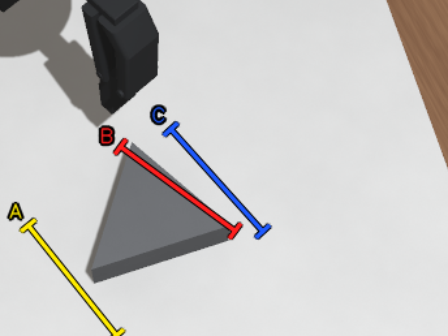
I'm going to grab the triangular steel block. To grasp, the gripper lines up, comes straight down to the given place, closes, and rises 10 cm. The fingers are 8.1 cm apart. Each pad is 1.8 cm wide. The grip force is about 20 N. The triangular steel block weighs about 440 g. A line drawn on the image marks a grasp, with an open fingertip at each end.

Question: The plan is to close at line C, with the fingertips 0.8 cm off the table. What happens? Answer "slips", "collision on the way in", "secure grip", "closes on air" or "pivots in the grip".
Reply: closes on air
